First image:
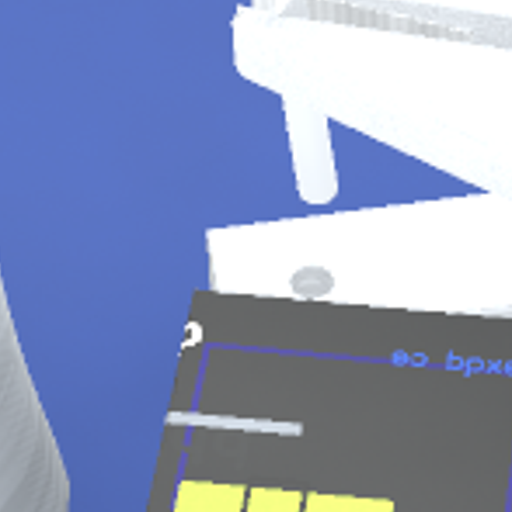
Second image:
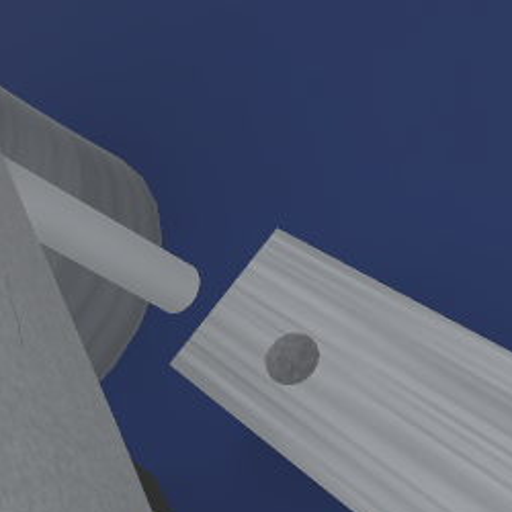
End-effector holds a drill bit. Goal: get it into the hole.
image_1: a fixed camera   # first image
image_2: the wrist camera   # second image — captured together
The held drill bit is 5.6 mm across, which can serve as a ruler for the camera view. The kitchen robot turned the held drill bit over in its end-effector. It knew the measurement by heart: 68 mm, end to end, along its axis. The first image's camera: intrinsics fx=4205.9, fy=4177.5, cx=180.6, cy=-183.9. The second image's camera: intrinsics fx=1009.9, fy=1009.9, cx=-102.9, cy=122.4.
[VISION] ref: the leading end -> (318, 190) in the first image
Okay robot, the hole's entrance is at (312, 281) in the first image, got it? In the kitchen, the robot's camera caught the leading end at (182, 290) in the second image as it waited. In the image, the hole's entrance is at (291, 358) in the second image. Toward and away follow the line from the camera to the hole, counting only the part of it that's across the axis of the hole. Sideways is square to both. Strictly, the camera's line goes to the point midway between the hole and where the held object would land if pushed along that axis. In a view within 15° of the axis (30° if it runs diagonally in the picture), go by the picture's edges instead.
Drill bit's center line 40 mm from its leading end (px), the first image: (290, 25)

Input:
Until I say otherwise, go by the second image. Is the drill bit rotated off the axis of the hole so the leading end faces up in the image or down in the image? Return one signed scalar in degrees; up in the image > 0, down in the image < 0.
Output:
9

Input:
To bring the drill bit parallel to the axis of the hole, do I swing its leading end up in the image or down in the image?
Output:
Down
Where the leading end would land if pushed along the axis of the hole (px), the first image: (321, 293)
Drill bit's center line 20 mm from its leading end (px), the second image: (42, 211)

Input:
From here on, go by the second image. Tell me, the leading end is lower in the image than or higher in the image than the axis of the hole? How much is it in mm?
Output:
Lower, 2 mm
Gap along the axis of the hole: 22 mm

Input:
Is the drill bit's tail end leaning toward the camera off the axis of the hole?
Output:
No

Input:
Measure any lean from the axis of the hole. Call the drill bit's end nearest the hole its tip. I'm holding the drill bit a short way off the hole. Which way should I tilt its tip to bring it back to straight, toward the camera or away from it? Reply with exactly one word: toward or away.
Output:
away
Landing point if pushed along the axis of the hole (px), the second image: (284, 380)
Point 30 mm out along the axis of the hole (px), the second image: (148, 229)
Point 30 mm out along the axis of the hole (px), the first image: (307, 138)

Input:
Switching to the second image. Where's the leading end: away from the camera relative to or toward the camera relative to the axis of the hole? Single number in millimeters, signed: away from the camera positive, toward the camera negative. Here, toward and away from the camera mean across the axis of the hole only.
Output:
-1

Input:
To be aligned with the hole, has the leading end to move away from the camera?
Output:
Yes
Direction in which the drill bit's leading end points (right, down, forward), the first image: [0.12, 0.63, 0.77]

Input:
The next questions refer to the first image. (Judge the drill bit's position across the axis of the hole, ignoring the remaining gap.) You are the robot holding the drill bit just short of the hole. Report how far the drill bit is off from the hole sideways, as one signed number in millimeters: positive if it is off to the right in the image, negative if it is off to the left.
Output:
+1 mm

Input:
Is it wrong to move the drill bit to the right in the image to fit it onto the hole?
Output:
Yes
